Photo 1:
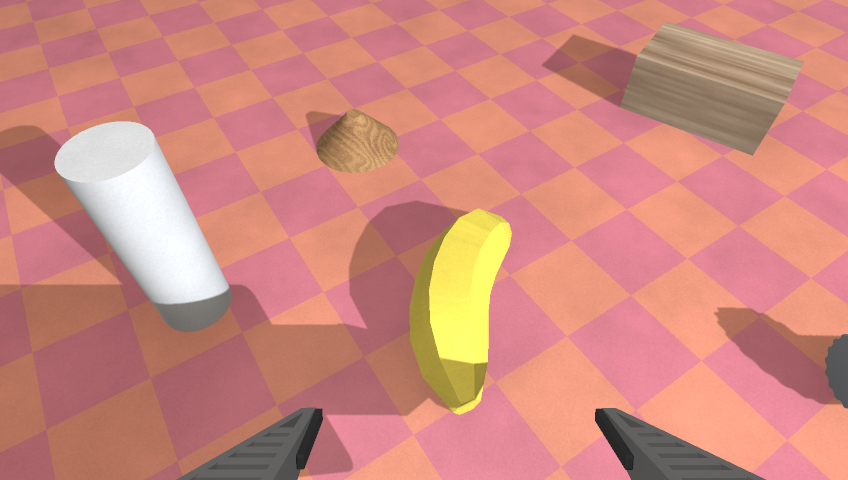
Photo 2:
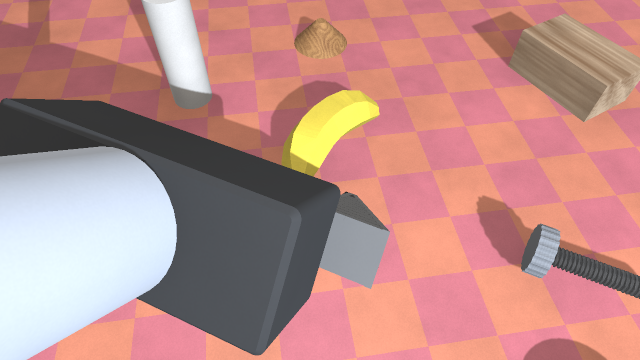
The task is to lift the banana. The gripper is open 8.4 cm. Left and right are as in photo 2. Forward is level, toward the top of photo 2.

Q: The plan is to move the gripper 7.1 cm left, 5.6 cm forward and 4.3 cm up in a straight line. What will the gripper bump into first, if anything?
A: Nothing
